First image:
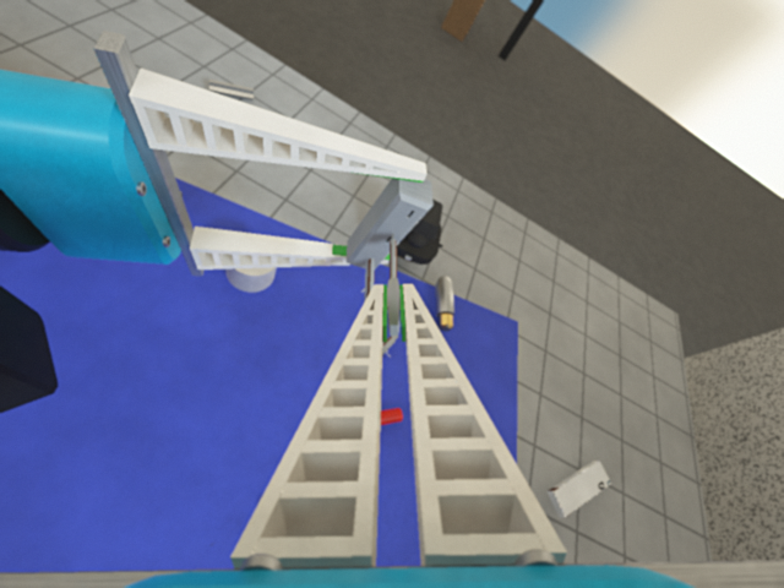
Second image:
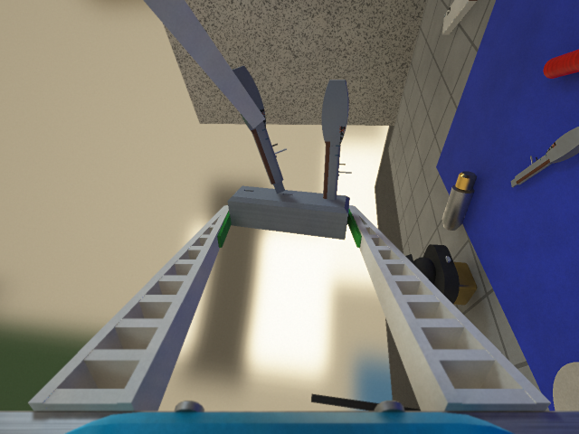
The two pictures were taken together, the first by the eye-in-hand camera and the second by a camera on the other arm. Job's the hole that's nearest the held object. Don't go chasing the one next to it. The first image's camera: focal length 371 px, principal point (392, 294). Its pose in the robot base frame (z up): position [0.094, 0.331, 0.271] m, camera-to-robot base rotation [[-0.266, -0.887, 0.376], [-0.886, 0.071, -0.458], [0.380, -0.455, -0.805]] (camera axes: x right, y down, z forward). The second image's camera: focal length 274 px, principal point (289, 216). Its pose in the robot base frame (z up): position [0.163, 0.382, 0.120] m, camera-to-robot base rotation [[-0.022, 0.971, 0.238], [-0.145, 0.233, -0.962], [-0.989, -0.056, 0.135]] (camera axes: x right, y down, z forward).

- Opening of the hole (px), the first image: (388, 239)
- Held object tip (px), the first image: (393, 237)
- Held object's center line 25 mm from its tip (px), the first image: (393, 272)
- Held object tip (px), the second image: (280, 191)
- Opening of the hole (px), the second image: (288, 194)
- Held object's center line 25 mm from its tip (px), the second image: (263, 144)
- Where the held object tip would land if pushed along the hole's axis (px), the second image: (280, 193)
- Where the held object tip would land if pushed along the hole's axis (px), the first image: (393, 235)

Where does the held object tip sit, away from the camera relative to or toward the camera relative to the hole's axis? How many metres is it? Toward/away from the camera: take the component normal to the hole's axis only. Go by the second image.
0.001 m away

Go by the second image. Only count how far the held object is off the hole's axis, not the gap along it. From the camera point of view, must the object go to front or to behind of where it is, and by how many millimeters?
To front, 1 mm

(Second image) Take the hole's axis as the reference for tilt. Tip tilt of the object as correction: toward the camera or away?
As correction, the tip should be tilted 3° toward the camera.

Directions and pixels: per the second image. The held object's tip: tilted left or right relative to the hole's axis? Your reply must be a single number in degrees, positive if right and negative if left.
+16

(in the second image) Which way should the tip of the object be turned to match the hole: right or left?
Left

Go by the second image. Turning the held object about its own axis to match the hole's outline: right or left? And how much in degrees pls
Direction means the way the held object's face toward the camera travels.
Unclear from this view: somewhere between 40° left and 9° left. I'd look again from closer, or from another side.

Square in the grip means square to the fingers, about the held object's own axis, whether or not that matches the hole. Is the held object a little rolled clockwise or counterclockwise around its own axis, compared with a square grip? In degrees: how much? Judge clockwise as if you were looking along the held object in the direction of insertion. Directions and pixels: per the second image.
Hard to tell from this view: somewhere between 20° clockwise and 11° counterclockwise. I'd look again from closer, or from another side.
